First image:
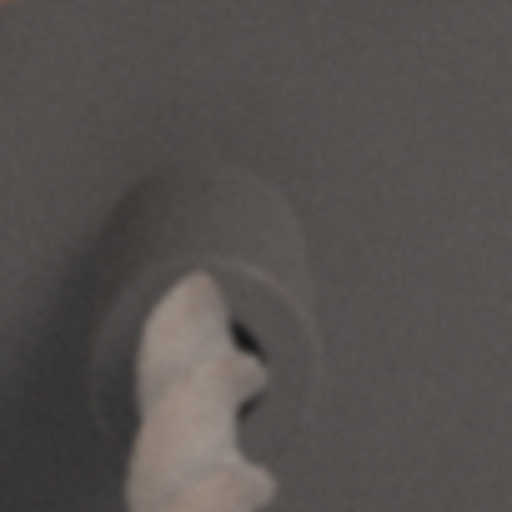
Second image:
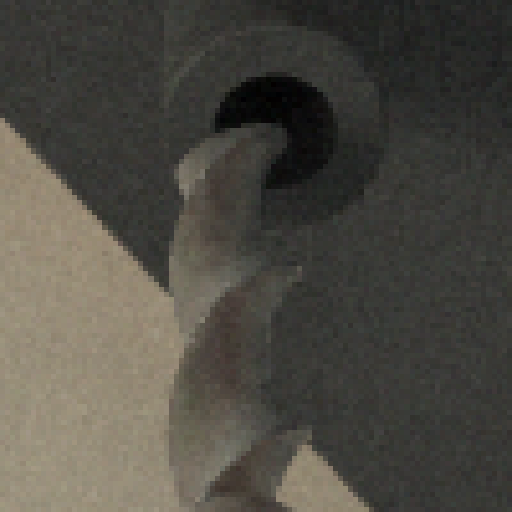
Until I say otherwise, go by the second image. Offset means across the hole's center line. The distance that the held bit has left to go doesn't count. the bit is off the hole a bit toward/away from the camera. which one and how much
away, 1.2 mm
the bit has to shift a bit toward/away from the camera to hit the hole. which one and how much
toward, 1.2 mm
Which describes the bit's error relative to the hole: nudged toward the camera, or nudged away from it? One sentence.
It's nudged away from the camera.
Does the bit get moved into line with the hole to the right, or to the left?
right
